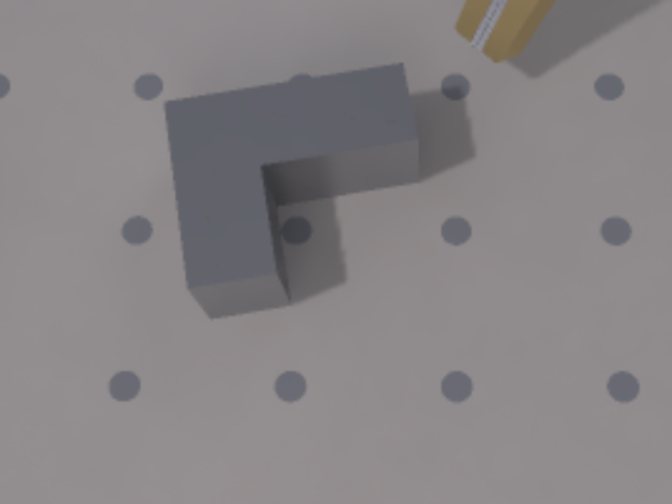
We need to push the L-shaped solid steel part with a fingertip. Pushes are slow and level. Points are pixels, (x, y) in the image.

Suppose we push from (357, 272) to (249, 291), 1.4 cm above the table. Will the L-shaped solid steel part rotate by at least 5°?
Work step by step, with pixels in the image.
In the image, it goes mostly left.
The center of mass is at (277, 175).
The push's line passes below the center of mass.
Pushing left, below the center of mass, turns it clockwise.
Answer: Yes
